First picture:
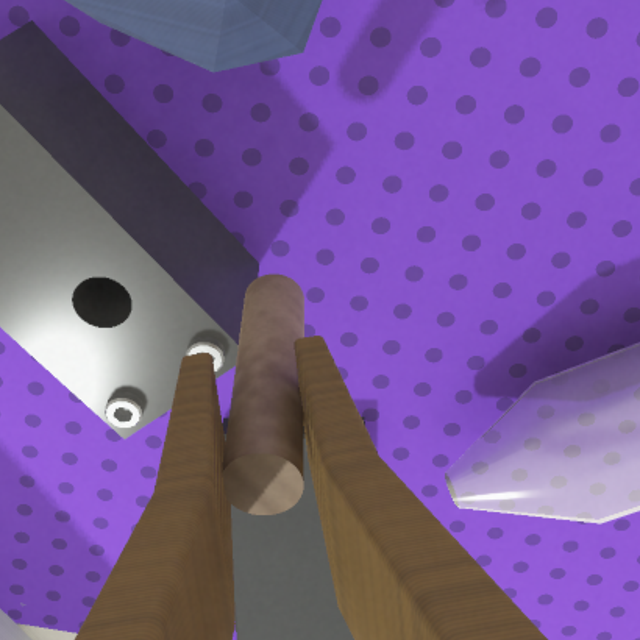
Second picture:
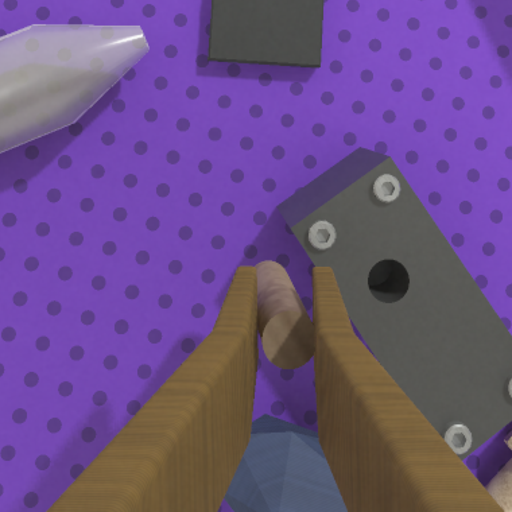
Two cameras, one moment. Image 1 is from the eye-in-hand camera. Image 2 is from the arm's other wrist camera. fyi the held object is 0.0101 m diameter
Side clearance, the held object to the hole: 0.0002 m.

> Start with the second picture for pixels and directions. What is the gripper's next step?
Shift the held object 29.9 mm right and 0.6 mm down in the image. Then push it straight in.
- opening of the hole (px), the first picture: (102,302)
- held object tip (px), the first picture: (274,299)
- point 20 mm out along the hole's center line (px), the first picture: (67,381)
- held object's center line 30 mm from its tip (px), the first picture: (265,433)
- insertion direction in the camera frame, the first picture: [0.03, -0.36, 0.93]
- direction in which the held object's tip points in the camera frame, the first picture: [0.04, -0.38, 0.93]
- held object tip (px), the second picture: (268,282)
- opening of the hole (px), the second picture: (388,281)
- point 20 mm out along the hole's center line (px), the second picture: (415,308)
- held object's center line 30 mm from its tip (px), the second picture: (284,324)
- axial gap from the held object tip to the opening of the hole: 1.1 mm
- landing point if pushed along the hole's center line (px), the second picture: (267,281)
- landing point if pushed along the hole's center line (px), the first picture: (274,295)
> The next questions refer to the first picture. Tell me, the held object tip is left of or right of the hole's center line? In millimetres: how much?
right, 28.3 mm
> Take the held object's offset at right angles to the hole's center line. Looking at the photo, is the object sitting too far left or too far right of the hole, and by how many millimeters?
Too far right, 28.3 mm
